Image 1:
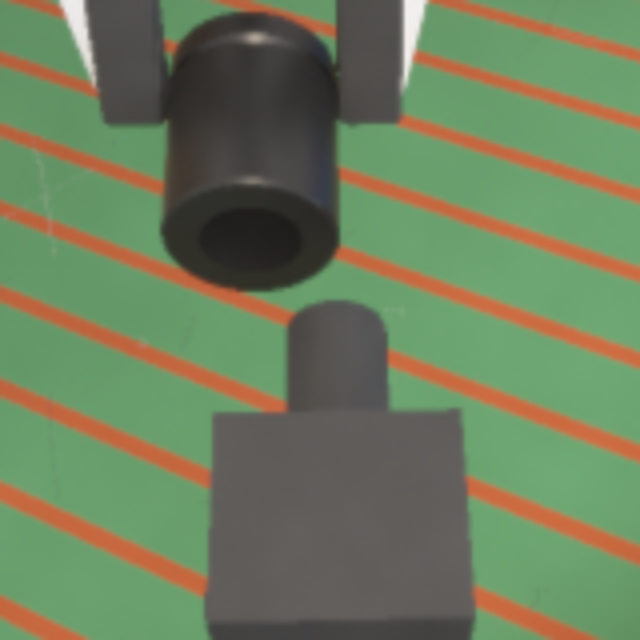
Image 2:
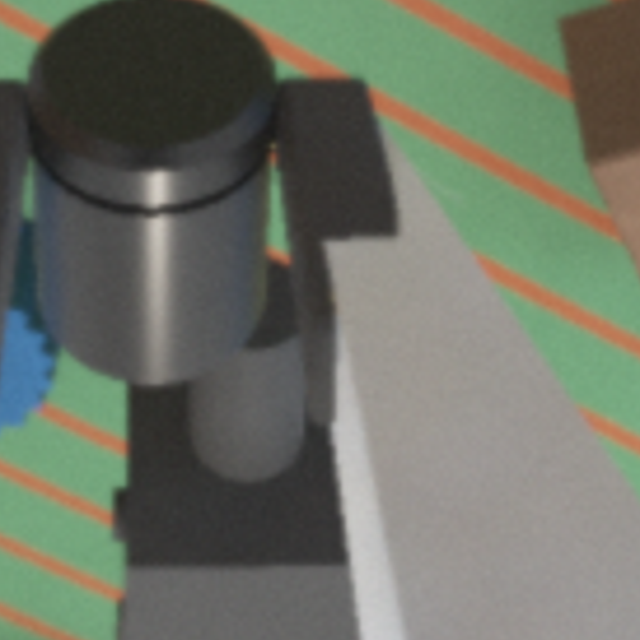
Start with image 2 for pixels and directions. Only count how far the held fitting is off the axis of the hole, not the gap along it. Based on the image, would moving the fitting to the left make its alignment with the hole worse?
No
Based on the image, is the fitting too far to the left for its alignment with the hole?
No
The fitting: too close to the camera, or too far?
Too far
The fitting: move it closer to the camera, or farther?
Closer
